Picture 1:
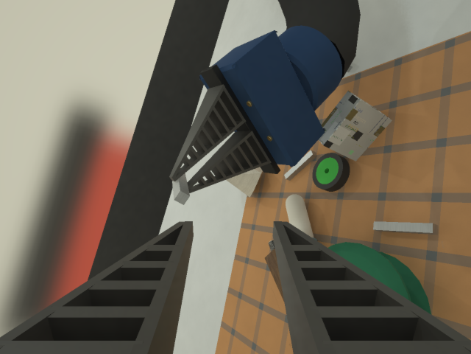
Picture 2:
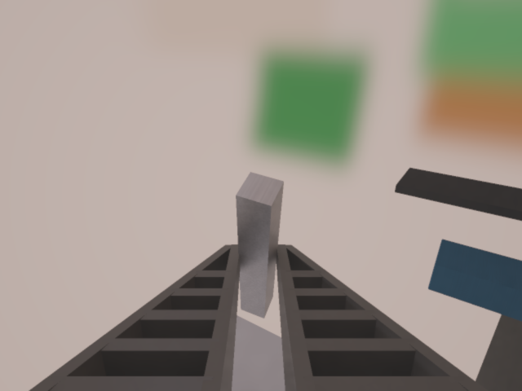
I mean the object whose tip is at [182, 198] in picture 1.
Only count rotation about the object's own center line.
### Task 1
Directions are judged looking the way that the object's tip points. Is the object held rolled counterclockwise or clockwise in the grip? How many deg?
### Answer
Clockwise, 22°

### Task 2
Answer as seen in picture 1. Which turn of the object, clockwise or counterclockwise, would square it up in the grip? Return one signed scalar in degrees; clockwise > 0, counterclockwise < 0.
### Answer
22

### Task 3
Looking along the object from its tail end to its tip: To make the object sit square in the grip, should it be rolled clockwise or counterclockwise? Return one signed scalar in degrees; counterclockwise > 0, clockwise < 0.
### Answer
22

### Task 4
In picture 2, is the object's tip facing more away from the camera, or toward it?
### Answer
Away

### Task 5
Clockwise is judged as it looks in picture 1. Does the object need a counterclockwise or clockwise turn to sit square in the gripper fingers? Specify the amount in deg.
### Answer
Clockwise, 22°
